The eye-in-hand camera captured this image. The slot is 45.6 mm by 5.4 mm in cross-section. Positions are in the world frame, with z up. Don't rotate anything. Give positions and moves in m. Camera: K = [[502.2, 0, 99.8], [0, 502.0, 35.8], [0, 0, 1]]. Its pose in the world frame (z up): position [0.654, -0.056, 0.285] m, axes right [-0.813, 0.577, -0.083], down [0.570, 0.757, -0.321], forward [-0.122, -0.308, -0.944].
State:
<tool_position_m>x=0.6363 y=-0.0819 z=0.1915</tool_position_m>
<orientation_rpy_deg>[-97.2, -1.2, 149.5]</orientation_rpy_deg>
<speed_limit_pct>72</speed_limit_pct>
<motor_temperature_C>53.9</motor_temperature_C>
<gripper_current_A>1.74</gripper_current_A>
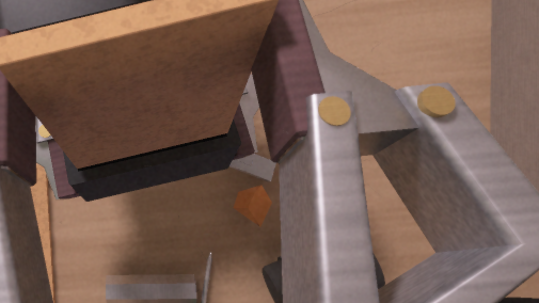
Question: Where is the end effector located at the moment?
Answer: x=0.6363 y=-0.0819 z=0.1915
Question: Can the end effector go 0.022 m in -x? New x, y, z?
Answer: x=0.6143 y=-0.0819 z=0.1915
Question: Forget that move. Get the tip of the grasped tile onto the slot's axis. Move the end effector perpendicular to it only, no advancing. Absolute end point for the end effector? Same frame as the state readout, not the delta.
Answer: x=0.6363 y=-0.0819 z=0.1915
